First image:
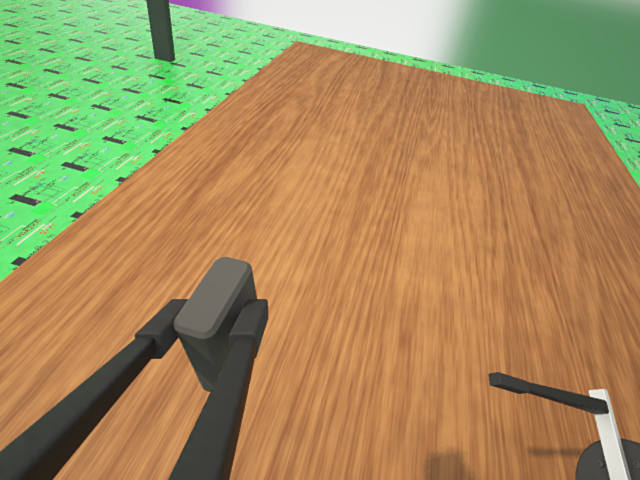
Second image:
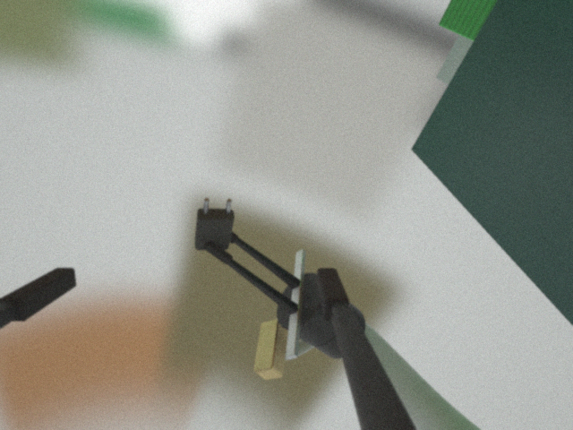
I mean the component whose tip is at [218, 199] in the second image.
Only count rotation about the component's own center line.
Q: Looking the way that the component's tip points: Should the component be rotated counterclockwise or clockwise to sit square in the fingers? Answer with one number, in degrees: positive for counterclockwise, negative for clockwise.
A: 18
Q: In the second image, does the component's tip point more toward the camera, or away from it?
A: Toward
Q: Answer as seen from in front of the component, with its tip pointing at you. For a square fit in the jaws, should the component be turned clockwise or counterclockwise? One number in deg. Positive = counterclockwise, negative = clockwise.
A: -18
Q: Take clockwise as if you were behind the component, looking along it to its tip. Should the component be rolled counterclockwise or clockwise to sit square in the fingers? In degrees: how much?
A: Counterclockwise, 18 degrees
